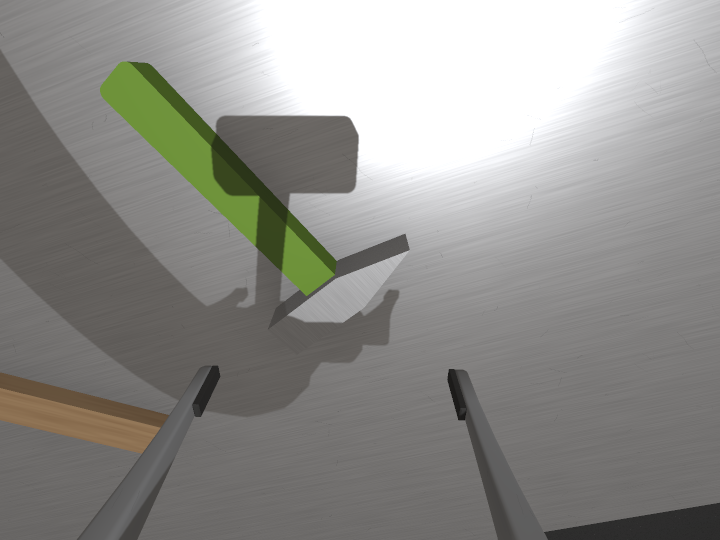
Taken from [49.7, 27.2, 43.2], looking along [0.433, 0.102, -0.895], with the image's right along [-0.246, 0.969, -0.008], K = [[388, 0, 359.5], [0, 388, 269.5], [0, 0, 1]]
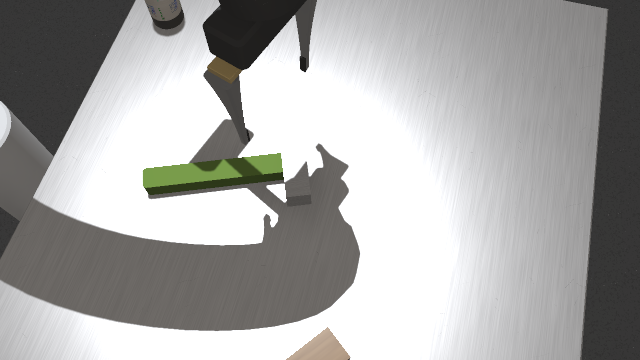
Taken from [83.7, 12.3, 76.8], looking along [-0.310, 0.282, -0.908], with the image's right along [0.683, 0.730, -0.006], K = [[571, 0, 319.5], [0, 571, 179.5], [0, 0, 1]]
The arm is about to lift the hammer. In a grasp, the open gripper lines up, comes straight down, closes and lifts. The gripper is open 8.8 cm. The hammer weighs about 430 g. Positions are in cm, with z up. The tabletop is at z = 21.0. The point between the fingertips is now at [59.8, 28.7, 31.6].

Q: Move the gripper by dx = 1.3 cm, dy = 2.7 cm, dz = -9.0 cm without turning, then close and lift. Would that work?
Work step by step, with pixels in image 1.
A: Open fingertips: [310, 296] and [453, 298]
Their height above the table: 1.6 cm
Way in: a finger hits the hammer at [305, 307].
Answer: No.

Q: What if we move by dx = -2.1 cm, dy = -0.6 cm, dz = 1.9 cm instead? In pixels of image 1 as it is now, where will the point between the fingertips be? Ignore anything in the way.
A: [326, 359]

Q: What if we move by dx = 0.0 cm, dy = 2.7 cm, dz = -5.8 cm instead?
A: [390, 307]

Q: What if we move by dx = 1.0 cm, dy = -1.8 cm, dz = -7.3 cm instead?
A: [306, 290]
